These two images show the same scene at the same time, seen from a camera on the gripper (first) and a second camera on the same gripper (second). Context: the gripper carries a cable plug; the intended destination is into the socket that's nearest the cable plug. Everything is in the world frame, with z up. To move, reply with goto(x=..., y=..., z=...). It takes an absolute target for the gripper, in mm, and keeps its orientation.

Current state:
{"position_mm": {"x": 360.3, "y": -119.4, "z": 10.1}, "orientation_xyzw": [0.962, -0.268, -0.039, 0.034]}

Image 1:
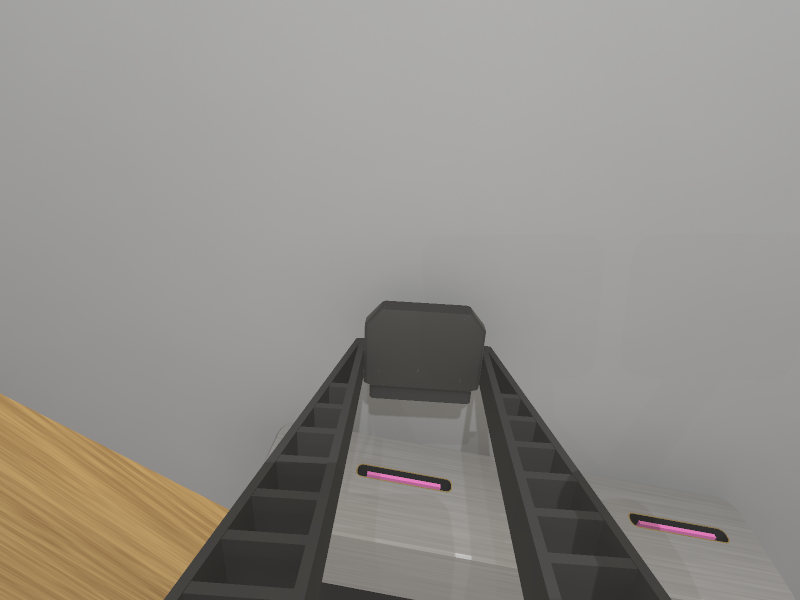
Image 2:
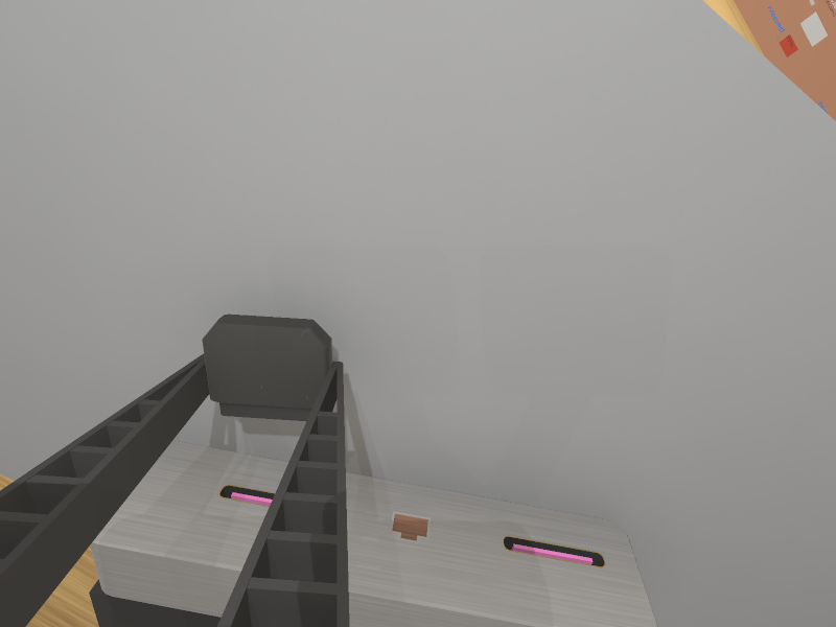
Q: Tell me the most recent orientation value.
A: [0.962, -0.268, -0.039, 0.034]
